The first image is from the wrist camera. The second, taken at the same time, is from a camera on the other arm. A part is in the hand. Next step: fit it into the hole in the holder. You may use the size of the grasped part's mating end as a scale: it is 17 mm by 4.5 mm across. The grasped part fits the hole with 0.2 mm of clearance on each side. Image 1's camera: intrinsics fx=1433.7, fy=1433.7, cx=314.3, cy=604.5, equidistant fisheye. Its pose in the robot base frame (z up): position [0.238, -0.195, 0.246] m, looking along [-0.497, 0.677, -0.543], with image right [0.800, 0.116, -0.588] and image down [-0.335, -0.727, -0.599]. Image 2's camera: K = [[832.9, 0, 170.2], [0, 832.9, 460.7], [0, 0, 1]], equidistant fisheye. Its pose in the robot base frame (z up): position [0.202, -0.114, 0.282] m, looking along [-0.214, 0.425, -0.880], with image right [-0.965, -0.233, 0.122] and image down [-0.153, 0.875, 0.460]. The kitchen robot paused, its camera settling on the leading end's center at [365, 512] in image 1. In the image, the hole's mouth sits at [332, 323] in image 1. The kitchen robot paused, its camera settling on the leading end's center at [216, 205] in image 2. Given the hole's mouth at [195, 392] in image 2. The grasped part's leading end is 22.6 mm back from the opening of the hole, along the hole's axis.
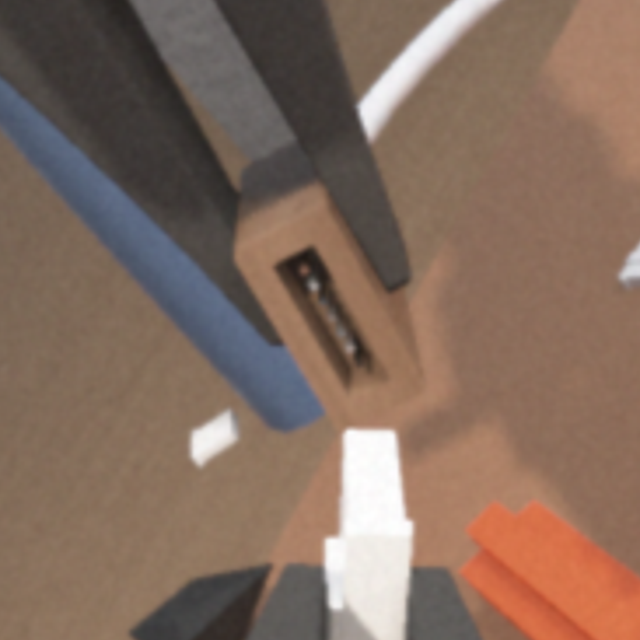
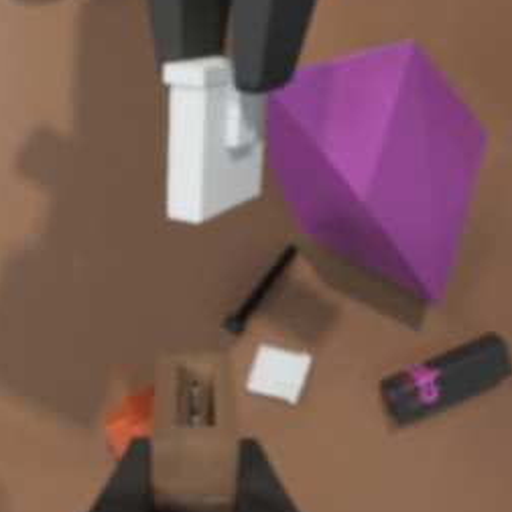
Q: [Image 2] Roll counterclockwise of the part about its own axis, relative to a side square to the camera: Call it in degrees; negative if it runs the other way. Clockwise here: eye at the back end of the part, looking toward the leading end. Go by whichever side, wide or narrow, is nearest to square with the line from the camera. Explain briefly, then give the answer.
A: Across its leading end, its midline runs from [201, 202] to [231, 208]
Square to the camera, that would run from [198, 204] to [233, 206]
So it's rolled about 28° clockwise
=> -28
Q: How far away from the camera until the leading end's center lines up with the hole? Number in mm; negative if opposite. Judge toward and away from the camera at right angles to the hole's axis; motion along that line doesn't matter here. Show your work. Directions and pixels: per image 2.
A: Image 2: leading end at [216, 205], hole at [195, 392]
Image 1: leading end at [365, 512], hole at [332, 323]
Let g be the gap along the axis, d the offset away from image 2's camera, and s the offset to the right in image 2
s ≈ 2.1 mm
In image 2 it looks 24.2 mm out along the axis: 0.88 g + 0.47 d - 0.01 s = 24.2
In image 1 it looks 17.4 mm out along the axis: 0.4 g + 0.85 d + 0.33 s = 17.4
Solving: g = 22.7 mm, d = 9.0 mm
=> -9.0
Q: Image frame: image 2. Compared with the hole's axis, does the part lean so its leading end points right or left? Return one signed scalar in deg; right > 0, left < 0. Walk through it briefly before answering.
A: Leading end at [216, 205]
10 mm back along its center line: [219, 129]
If it were straight, that would be at [218, 129]
The difference has a component of 1.6 px right
At about 8.08 px/mm, that's 1.6 / 8.08 = 0.2 mm
Its back end leans asin(0.2 / 10) = 1° that way, so its leading end points left
=> -1
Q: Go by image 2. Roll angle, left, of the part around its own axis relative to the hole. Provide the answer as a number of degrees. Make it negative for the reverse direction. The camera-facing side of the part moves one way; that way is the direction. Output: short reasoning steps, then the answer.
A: Across its leading end, its midline runs from [201, 202] to [231, 208]
Matched to the hole, that would run from [198, 204] to [233, 206]
So it's rolled about 30° left
=> 30
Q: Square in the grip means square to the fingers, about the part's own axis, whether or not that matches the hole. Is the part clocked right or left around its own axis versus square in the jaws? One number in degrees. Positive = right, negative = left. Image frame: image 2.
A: -2
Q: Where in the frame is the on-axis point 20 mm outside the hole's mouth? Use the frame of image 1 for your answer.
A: [341, 411]
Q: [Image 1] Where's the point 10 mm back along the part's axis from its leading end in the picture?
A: [369, 572]
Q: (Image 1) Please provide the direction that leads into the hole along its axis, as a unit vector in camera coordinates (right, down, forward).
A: [-0.03, -0.57, 0.82]
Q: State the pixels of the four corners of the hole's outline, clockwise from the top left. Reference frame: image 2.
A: [178, 363], [212, 363], [215, 427], [175, 426]
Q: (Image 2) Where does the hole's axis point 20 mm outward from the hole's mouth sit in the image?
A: [198, 245]
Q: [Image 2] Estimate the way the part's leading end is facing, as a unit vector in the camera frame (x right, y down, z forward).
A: [-0.02, 0.83, 0.55]
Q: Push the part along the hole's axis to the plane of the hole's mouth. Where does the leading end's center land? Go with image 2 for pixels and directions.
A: [211, 362]
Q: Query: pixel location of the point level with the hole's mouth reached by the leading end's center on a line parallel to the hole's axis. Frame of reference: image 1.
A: [353, 402]
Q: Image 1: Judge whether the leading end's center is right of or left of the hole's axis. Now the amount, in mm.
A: right, 1.3 mm
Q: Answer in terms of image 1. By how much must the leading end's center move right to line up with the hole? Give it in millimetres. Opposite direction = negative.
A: -1.3
